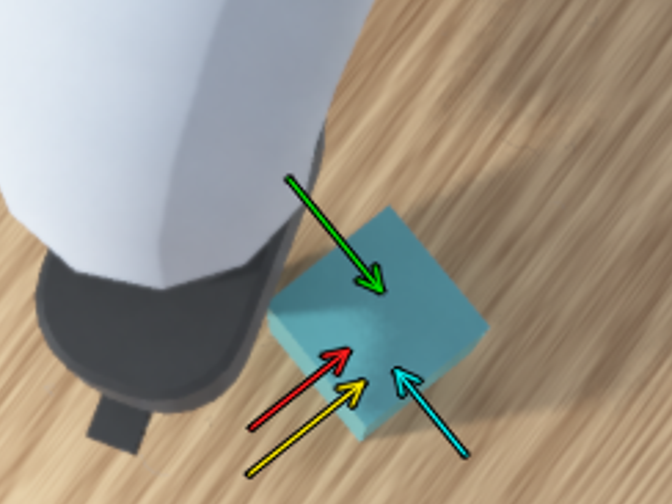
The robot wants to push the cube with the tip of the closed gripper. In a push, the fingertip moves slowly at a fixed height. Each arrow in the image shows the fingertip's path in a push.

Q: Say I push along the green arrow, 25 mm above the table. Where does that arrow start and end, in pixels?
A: From (289, 179) to (380, 290)

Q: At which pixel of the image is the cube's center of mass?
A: (373, 329)

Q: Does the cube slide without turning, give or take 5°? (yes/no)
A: no
